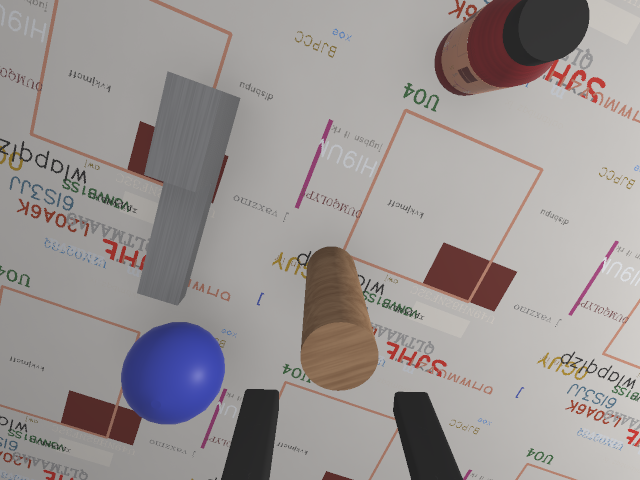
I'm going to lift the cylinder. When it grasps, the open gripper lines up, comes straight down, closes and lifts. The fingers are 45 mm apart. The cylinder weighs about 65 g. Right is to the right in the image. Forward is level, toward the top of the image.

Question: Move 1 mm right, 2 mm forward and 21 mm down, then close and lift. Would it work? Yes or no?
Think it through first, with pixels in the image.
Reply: Open fingertips: [286, 364] and [388, 366]
Their height above the table: 115 mm
Way in: clear.
Between the pads: nothing. They close 3 mm short of it.
Answer: No

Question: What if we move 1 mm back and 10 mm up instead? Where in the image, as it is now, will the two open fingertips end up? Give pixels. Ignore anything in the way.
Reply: [276, 420] and [398, 422]

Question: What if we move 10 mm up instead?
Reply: [276, 419] and [398, 421]

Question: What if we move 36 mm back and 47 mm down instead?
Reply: [289, 397] and [373, 399]

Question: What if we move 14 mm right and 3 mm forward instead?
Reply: [314, 393] and [429, 395]

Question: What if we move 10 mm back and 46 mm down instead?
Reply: [288, 356] and [375, 357]

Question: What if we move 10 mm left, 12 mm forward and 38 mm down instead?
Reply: [265, 324] and [359, 326]

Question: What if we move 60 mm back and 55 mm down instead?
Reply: [291, 423] and [369, 425]
